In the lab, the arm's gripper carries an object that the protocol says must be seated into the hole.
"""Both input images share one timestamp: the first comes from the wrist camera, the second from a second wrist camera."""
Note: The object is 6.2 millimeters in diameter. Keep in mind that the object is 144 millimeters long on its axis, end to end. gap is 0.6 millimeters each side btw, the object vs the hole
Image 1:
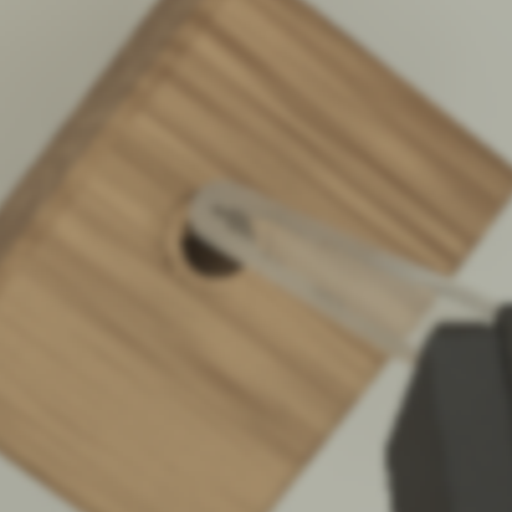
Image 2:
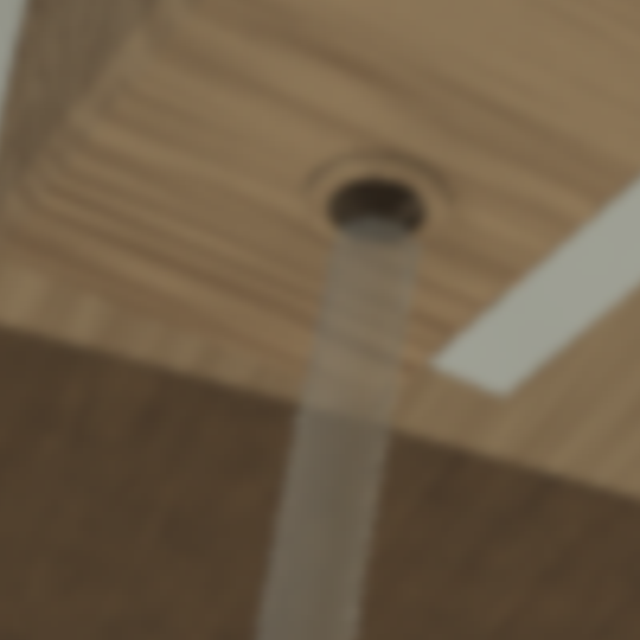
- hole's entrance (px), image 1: (217, 242)
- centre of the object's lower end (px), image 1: (221, 212)
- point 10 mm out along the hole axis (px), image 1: (233, 257)
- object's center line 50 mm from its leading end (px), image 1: (385, 299)
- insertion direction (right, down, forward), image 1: [-0.02, -0.03, 1.00]
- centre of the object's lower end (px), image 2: (376, 246)
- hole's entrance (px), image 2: (376, 210)
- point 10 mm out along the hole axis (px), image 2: (367, 319)
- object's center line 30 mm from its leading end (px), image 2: (312, 599)
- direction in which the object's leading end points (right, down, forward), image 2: [0.08, -0.90, 0.43]
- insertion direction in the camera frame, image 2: [0.00, -0.90, 0.43]
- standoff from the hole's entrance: 0.9 mm
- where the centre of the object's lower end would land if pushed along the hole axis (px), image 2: (377, 236)
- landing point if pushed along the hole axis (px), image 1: (220, 211)
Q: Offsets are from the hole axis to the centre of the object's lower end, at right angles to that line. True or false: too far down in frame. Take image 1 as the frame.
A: False
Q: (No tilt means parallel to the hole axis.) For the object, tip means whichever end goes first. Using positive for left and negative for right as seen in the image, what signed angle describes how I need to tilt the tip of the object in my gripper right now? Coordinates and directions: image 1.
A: -5°
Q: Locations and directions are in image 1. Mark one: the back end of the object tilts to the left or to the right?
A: right
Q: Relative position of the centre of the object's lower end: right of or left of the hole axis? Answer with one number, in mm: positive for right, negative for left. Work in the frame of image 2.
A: 0.2
